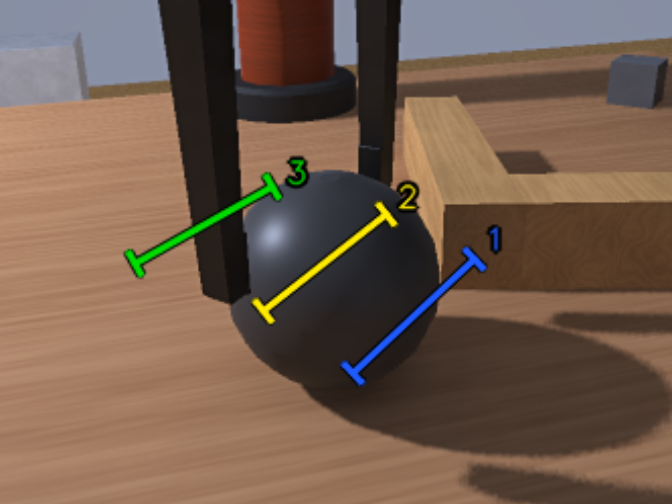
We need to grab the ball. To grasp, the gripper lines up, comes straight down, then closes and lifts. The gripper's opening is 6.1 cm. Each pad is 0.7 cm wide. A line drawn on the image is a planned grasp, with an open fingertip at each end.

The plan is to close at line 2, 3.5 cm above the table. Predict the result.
It's held firmly, and lifts cleanly.
